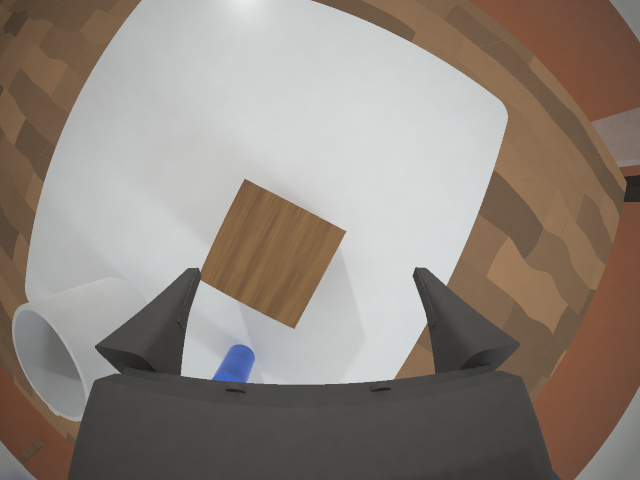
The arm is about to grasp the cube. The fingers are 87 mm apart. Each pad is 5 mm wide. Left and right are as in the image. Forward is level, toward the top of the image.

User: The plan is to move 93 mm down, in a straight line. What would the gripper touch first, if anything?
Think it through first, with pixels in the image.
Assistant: Path of the gripper's tip: (307, 273) to (306, 249)
Height above the table: 90 mm to -3 mm
After 31 mm, a finger hits the cube at (222, 264).
Answer: The cube

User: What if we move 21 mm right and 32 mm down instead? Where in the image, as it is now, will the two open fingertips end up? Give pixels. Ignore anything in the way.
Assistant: (262, 260) and (427, 259)

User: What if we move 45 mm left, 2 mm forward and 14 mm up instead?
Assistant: (96, 270) and (303, 277)

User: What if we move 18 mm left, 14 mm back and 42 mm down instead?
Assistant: (200, 283) and (354, 284)
